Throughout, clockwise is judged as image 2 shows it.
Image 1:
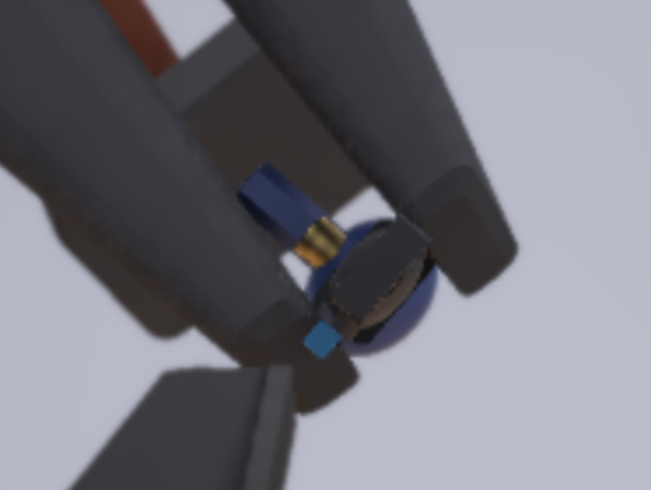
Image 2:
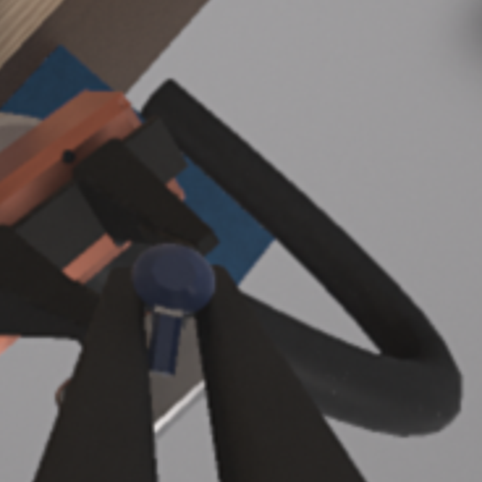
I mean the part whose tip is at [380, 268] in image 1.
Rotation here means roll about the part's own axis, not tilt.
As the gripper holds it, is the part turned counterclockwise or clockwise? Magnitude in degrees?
Clockwise, 12°
